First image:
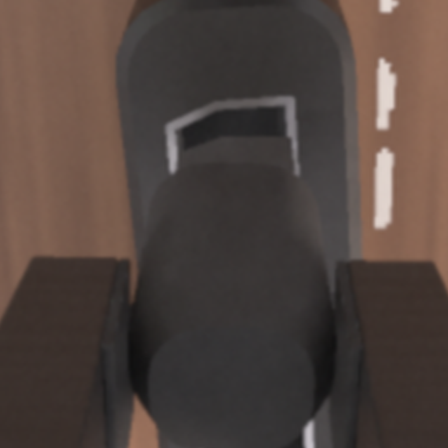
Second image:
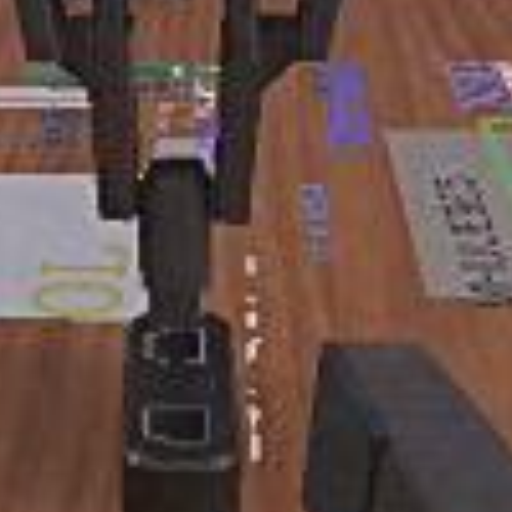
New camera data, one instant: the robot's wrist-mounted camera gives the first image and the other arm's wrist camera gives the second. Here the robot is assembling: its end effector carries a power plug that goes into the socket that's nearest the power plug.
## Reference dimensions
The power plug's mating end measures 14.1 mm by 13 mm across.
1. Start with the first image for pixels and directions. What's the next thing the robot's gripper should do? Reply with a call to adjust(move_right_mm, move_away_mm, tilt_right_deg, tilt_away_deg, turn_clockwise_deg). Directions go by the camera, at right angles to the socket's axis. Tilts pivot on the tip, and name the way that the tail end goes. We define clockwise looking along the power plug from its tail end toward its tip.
adjust(0.0, -0.2, 0, 0, -5)
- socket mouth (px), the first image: x=233, y=165
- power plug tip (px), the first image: x=233, y=193
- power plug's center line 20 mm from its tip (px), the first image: x=232, y=268
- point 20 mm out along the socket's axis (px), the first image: x=233, y=232
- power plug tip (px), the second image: x=175, y=318
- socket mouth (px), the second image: x=175, y=345
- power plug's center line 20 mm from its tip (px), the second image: x=175, y=250
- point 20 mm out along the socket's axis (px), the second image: x=175, y=279
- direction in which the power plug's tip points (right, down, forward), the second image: [0.07, 0.87, 0.49]
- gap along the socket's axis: 8 mm
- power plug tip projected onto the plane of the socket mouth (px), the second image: x=175, y=346
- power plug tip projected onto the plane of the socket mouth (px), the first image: x=234, y=167
